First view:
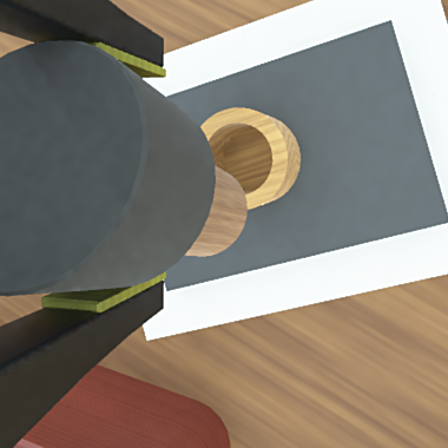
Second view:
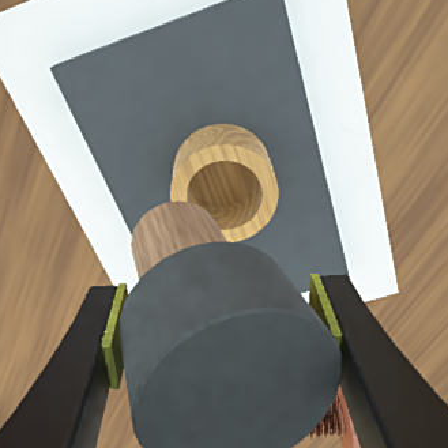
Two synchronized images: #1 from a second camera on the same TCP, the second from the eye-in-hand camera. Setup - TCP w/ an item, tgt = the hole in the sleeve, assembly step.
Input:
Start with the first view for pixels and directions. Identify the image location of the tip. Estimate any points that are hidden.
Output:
(208, 212)

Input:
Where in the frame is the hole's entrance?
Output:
(237, 159)

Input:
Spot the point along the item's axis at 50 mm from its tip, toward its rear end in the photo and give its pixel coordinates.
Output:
(56, 166)

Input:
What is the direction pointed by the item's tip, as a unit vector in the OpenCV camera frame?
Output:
[0.20, 0.24, 0.95]

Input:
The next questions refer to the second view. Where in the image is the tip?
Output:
(173, 238)

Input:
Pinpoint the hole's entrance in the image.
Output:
(224, 196)

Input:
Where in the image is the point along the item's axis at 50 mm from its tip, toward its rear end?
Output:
(233, 377)

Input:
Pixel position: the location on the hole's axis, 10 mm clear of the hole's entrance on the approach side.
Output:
(225, 212)

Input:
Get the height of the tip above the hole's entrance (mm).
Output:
22.3 mm

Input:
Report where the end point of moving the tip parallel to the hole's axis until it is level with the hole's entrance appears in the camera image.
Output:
(178, 200)

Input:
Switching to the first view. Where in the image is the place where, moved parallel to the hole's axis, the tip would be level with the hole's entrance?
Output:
(238, 203)

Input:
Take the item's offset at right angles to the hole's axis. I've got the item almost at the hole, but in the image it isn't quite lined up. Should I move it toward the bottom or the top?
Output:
top

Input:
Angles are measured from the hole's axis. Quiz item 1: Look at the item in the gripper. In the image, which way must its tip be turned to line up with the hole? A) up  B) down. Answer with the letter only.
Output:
A

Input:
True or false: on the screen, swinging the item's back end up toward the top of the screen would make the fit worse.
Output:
True
